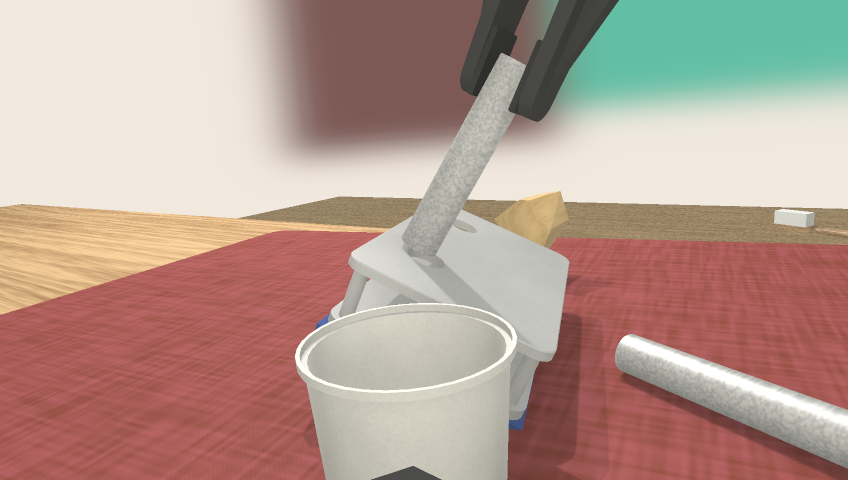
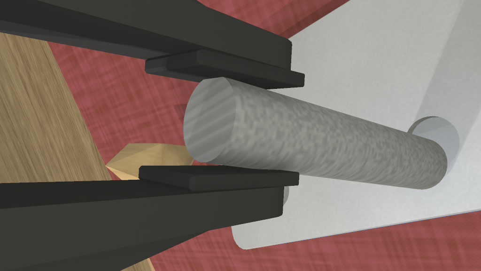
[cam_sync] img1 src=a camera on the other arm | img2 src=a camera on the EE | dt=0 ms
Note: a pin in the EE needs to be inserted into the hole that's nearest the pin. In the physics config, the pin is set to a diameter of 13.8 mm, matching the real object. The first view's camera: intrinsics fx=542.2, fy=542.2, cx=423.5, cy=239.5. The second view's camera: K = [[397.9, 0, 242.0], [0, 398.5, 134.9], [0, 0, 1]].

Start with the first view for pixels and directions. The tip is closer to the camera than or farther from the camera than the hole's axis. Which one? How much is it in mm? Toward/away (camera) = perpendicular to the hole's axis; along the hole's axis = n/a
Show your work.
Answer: The first view: tip at (418, 245), hole at (426, 258)
The second view: tip at (420, 163), hole at (431, 142)
Let g be the gap along the axis, d the offset away from the first view's camera, and s the offset to the right in the first view
s ≈ -4.2 mm
In the first view it looks 3.1 mm out along the axis: 0.94 g + 0.35 d = 3.1
In the second view it looks 2.0 mm out along the axis: 0.35 g + 0.79 d + 0.51 s = 2.0
Solving: g = 1.6 mm, d = 4.5 mm
Final answer: Farther, 4.5 mm
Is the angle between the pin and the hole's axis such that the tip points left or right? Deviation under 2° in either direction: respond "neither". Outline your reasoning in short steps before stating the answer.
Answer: Tip at (418, 245)
50 mm back along its center line: (487, 121)
If it were straight, that would be at (471, 113)
The difference has a component of 18.2 px right
At about 3.01 px/mm, that's 18.2 / 3.01 = 6.0 mm
Its tail end leans asin(6.0 / 50) = 7° that way, so its tip points left
Final answer: Left
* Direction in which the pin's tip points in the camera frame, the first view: [-0.46, 0.83, 0.30]
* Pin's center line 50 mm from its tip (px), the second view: (296, 137)
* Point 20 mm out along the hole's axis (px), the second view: (398, 139)
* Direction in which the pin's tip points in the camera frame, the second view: [0.76, 0.15, 0.64]
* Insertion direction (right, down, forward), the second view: [0.72, 0.05, 0.70]
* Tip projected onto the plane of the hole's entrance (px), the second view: (423, 163)
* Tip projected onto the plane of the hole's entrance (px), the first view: (417, 249)
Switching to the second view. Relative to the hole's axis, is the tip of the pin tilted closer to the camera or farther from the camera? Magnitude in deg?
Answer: Closer, 4°
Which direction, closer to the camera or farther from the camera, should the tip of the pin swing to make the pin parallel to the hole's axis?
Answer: Farther
